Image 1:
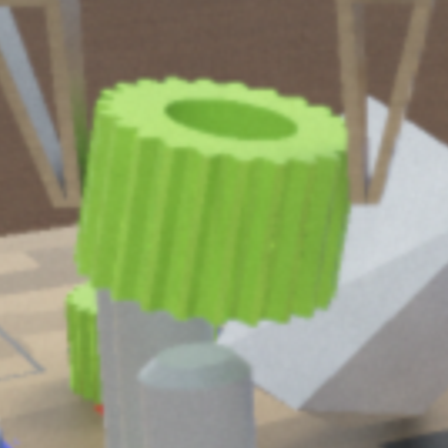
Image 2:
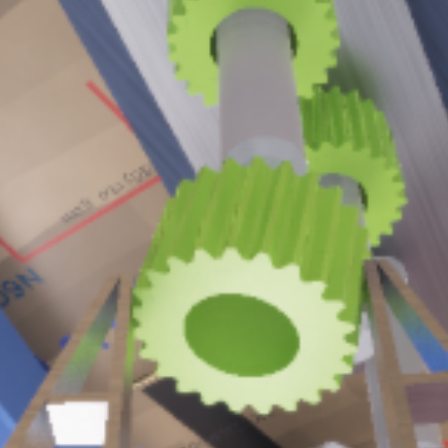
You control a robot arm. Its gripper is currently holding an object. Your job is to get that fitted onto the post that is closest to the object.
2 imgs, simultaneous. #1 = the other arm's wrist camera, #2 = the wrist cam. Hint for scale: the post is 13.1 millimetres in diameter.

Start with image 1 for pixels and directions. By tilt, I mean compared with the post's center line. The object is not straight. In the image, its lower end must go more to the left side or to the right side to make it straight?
right
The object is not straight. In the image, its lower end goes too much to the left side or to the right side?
left
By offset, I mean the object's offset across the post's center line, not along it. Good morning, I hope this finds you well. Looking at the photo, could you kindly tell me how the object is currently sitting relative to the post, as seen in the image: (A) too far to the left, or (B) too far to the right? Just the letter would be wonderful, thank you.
B
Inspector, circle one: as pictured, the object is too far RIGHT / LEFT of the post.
Right
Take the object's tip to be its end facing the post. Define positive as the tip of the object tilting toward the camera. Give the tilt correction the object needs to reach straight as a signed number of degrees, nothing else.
4
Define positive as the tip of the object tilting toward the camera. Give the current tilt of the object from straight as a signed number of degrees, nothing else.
-4
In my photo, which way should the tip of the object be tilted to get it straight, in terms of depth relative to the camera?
Toward the camera
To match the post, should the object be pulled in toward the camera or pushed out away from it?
Pulled in
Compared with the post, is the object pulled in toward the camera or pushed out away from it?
Pushed out
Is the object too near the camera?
No
